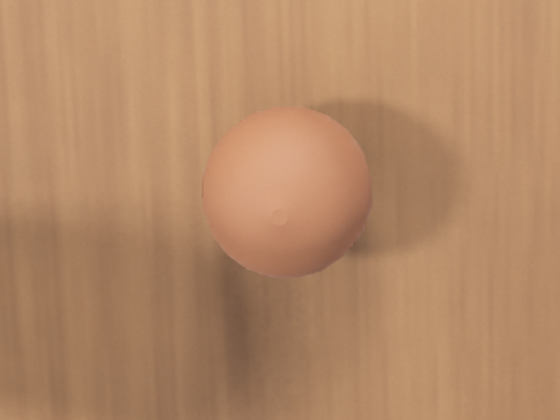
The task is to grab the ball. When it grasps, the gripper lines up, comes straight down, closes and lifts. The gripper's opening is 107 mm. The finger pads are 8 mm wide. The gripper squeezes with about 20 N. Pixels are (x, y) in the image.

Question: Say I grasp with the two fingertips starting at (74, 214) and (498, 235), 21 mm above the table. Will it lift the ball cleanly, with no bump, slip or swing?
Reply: Yes.
